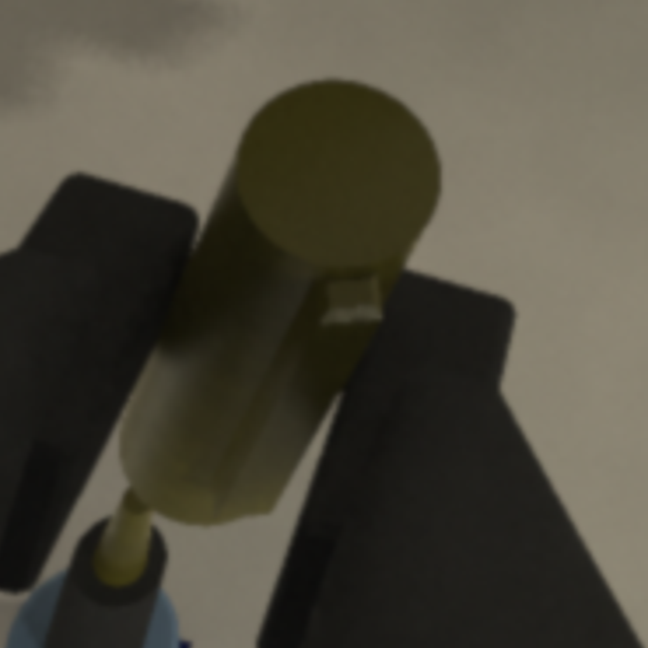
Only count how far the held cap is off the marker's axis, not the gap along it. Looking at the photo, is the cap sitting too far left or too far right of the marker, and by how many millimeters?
Too far right, 3.1 mm
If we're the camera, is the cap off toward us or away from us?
toward us
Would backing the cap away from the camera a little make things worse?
No
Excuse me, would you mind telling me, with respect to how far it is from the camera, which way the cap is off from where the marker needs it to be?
Too near the camera
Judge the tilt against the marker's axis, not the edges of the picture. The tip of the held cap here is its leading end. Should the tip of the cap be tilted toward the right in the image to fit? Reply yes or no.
yes
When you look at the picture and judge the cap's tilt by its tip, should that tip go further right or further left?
The tip should go further right.
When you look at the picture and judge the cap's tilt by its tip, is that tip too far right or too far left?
The tip is too far left.
